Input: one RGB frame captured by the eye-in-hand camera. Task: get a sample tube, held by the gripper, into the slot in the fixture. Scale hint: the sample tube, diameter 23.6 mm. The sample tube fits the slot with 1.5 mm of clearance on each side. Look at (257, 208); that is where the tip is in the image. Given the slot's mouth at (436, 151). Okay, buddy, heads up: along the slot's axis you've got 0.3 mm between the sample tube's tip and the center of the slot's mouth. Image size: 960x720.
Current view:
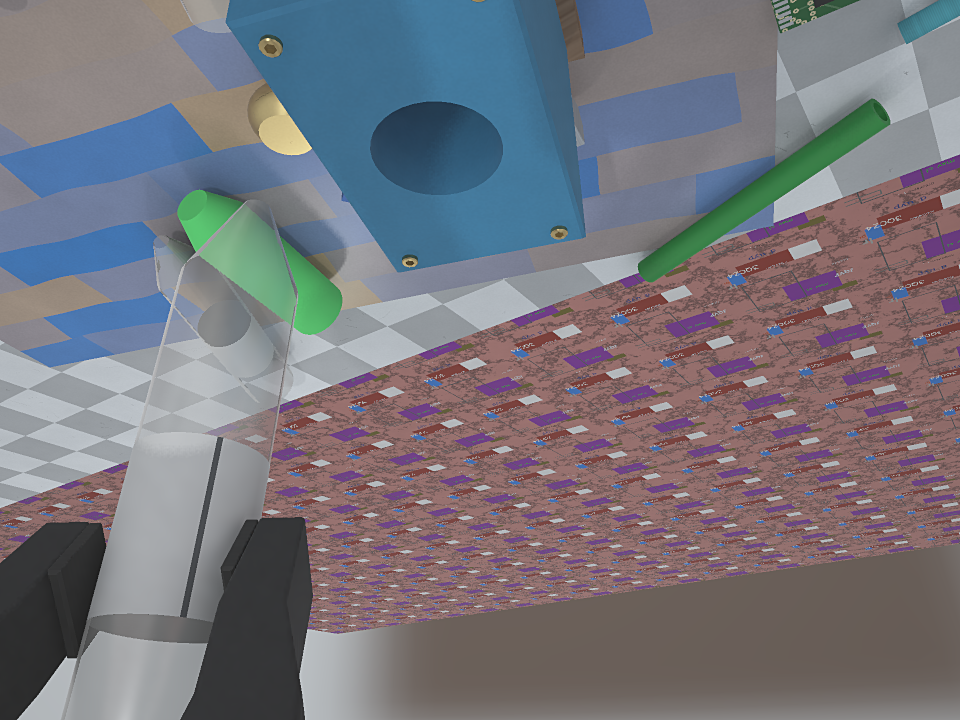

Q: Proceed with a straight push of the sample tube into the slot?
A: No. Swing the sample tube's back end 3 degrees right, pivoting on its tip. Move the sample tube 35.9 mm right and 24.3 mm towards the camera. Then push it straight in.
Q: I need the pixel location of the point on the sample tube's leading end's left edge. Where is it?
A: (243, 206)
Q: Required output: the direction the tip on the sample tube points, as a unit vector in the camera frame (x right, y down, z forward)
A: [0.02, -0.87, 0.50]
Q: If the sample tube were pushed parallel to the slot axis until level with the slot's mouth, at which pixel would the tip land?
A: (257, 207)
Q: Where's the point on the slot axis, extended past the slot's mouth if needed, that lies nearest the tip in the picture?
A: (436, 153)
